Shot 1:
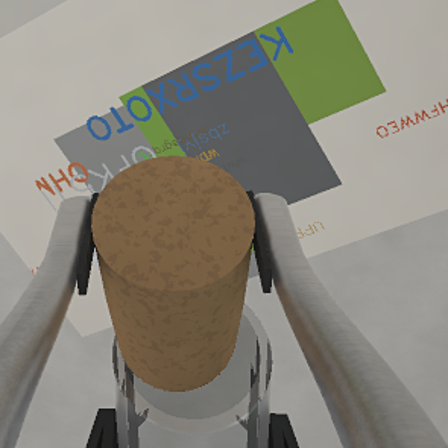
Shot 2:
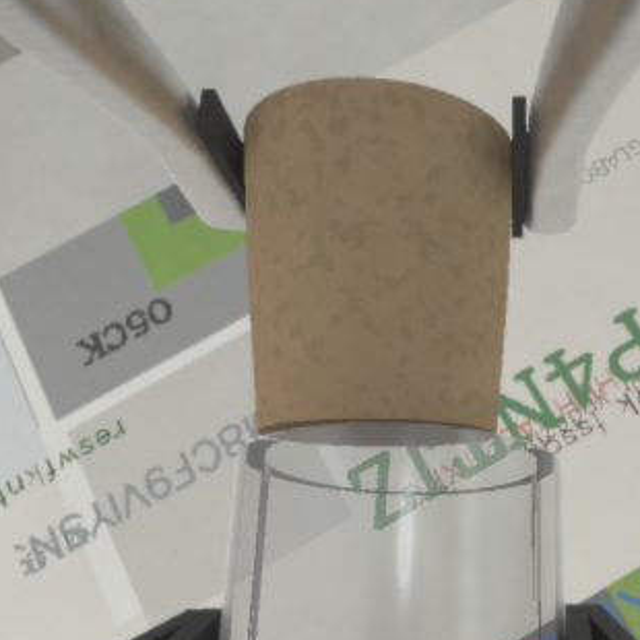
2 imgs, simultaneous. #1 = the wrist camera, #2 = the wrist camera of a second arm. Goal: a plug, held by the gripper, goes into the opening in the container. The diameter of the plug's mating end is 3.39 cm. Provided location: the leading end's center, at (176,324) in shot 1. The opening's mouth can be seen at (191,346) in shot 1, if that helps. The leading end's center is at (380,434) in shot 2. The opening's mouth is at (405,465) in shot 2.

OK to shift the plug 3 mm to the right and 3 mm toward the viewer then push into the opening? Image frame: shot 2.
Not yet. Swing the plug's rear end 8° away from the viewer, pivoting on its leading end. Then make that move, and slide it straight in.
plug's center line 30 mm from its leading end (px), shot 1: (173,243)
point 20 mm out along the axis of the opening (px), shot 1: (190,283)
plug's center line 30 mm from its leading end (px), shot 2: (383,216)
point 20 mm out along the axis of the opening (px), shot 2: (410,320)
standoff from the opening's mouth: 5 mm
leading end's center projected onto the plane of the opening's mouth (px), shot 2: (379,469)
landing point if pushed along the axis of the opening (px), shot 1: (176,338)
